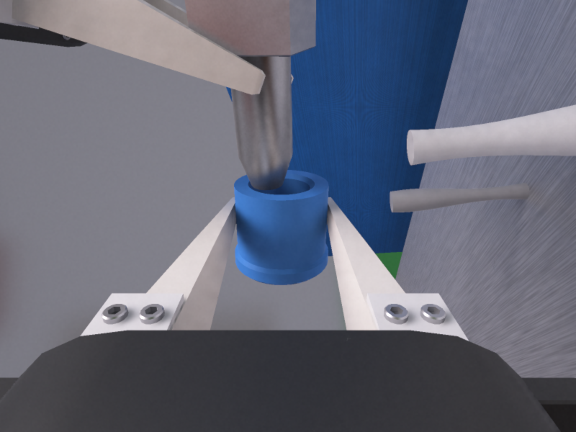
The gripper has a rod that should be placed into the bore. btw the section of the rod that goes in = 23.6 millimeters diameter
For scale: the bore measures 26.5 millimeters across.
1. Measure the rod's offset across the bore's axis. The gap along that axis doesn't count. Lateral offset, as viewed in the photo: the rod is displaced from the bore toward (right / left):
Left

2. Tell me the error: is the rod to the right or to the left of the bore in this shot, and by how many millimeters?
To the left, 6.4 millimeters

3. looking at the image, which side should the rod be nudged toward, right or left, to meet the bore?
right

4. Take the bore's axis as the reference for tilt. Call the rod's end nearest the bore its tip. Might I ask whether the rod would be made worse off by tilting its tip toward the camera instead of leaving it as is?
No

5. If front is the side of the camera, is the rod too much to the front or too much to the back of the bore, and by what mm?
Too much to the front, 2.8 mm.

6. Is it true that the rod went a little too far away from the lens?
No

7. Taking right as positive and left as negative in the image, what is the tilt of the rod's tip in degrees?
2°
